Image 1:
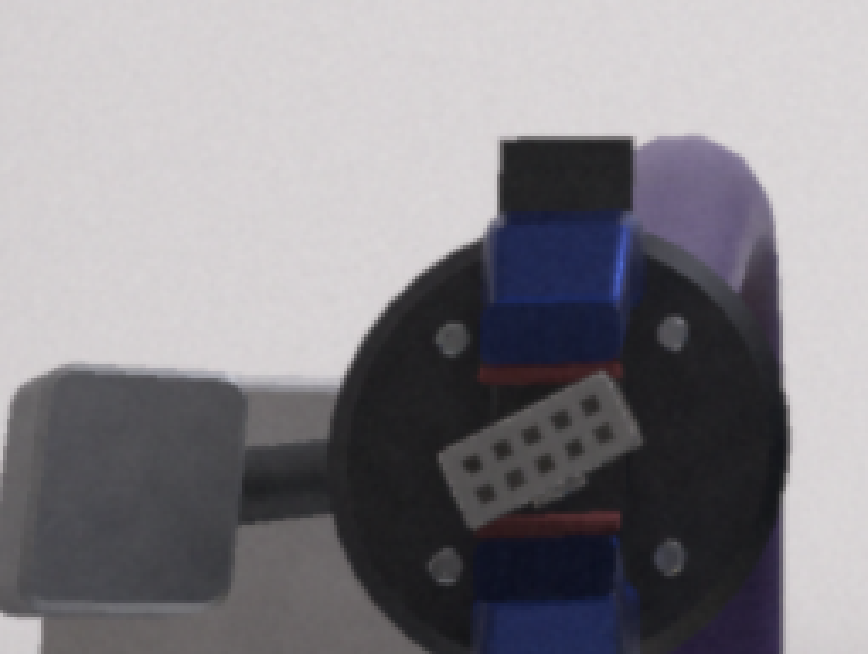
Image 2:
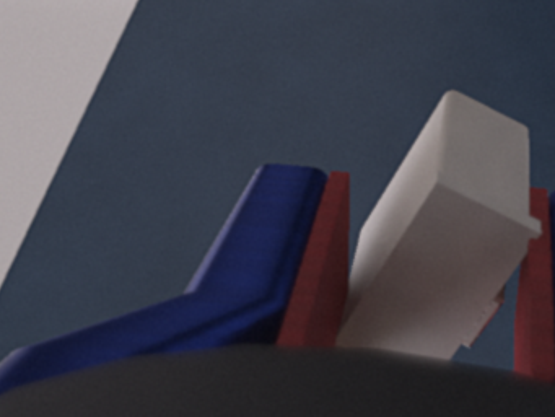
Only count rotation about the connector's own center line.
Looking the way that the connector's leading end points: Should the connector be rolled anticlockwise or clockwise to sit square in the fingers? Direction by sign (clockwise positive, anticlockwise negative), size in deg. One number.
-25
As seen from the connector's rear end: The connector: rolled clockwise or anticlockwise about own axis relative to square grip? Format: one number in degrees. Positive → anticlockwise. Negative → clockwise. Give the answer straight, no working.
-25
